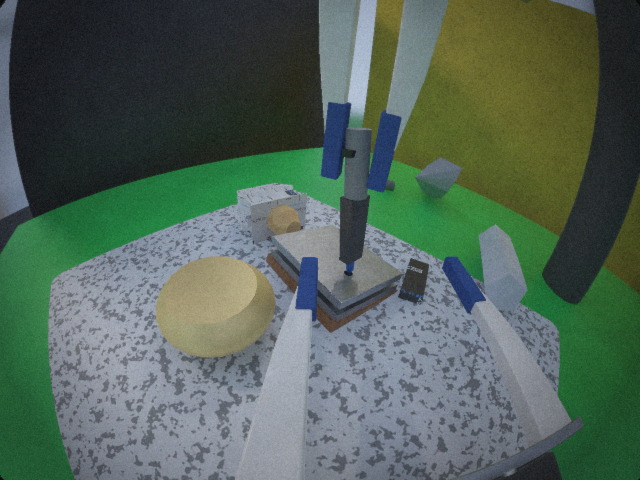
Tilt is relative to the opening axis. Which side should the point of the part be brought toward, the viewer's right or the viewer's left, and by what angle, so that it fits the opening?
The viewer's left, 9°

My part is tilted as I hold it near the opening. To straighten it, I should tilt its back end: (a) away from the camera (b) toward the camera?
a
